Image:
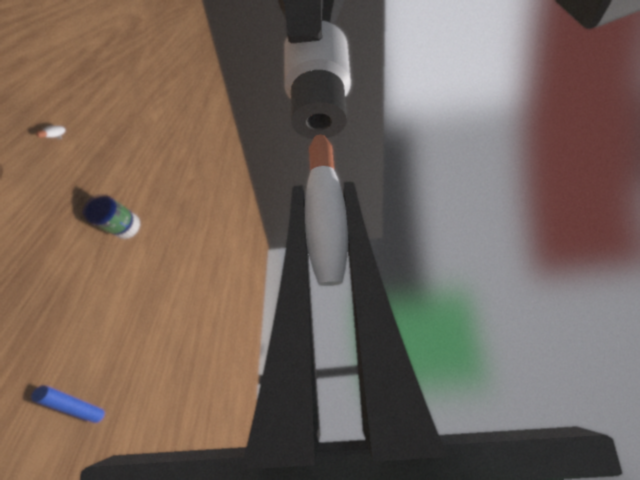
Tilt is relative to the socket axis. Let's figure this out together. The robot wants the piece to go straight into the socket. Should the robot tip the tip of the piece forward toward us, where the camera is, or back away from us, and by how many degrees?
Back away from us, 3.2 degrees.
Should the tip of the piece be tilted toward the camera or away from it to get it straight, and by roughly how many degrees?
Away from the camera, 3.2°
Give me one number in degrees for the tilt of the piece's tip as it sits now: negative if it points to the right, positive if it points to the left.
+1.6°
